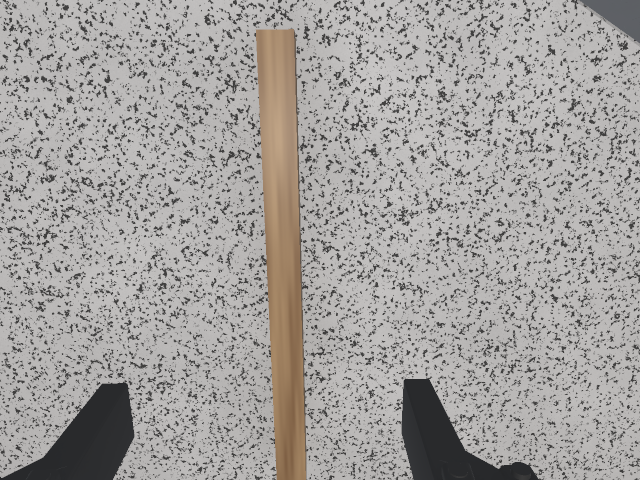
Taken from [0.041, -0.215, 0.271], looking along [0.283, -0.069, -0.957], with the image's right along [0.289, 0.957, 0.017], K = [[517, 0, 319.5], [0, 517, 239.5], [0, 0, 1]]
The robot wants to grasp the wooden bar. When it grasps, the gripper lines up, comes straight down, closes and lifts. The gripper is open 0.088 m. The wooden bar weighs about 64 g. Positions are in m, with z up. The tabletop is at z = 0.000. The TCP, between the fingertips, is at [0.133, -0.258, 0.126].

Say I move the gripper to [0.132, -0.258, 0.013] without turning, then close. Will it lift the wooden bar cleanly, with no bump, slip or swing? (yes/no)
yes
